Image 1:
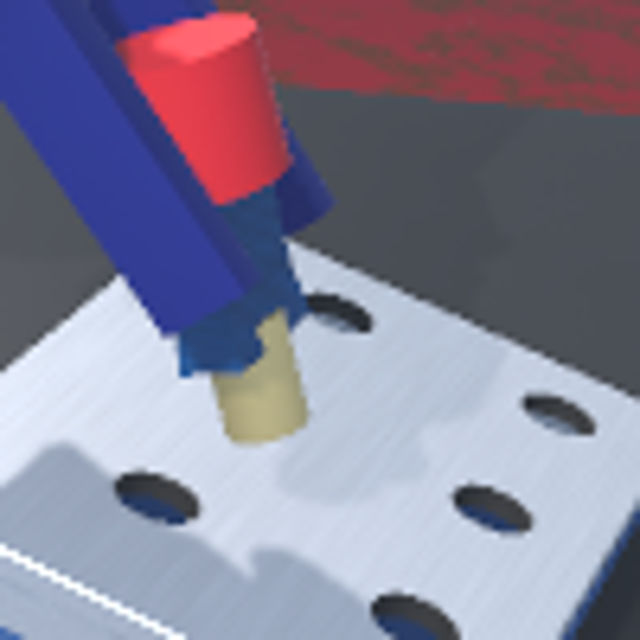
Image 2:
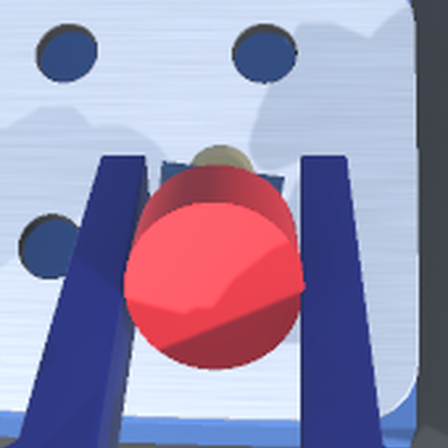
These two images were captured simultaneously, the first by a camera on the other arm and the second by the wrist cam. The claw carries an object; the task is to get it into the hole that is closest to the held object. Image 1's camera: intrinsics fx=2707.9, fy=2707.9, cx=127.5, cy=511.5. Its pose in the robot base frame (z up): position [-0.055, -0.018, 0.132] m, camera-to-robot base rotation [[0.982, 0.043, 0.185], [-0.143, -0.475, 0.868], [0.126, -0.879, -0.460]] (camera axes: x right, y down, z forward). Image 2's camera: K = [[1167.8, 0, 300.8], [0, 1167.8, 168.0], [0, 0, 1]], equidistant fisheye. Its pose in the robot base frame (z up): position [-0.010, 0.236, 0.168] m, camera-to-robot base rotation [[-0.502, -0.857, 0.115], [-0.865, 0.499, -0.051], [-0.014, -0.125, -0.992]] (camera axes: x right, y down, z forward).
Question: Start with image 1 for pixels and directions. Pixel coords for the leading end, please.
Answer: (268, 427)

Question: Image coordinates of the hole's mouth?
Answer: (157, 497)

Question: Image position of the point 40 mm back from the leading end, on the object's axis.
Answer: (175, 73)

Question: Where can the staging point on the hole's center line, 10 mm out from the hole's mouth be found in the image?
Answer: (184, 420)

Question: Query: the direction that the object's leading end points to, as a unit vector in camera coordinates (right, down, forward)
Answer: [0.26, 0.89, 0.37]

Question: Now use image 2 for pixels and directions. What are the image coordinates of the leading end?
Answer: (221, 176)

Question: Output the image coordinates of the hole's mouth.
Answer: (259, 250)

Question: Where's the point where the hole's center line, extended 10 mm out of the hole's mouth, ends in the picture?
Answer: (255, 234)

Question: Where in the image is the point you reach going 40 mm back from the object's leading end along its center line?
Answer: (214, 278)

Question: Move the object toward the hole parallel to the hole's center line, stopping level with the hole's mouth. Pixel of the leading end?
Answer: (226, 197)

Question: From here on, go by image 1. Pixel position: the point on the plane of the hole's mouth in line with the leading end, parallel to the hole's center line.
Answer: (238, 510)

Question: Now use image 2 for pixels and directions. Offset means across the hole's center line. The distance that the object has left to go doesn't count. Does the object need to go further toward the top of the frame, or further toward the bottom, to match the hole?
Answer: Further toward the bottom

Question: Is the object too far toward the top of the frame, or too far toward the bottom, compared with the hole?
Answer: Too far toward the top

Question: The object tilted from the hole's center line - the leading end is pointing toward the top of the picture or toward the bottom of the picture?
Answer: Up

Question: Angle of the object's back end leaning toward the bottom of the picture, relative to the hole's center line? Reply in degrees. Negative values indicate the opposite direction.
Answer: 32.2

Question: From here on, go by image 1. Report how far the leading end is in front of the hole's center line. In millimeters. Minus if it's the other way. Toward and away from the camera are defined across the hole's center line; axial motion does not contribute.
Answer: -3.2
